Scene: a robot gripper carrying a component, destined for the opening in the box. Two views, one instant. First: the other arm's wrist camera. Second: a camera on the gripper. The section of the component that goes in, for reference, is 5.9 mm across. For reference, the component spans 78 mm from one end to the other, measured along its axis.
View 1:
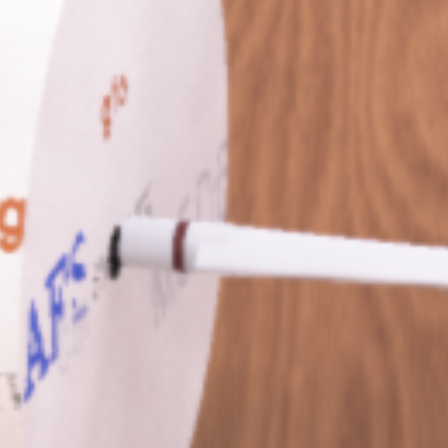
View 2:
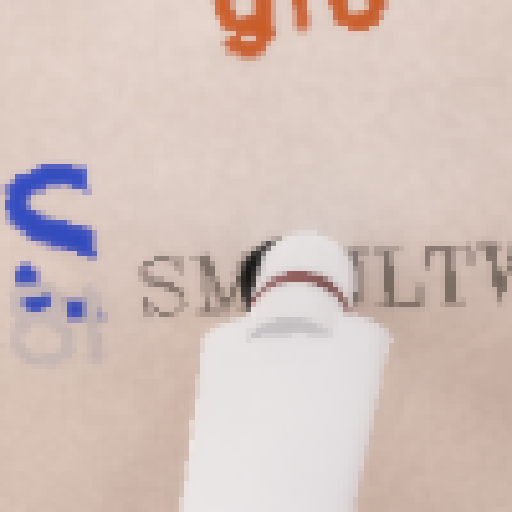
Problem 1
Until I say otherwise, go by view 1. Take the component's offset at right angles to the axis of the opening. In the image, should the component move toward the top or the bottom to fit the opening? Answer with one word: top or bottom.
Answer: bottom
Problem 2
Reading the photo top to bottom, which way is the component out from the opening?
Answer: Toward the top
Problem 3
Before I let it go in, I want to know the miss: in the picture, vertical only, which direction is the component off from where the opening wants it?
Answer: Up
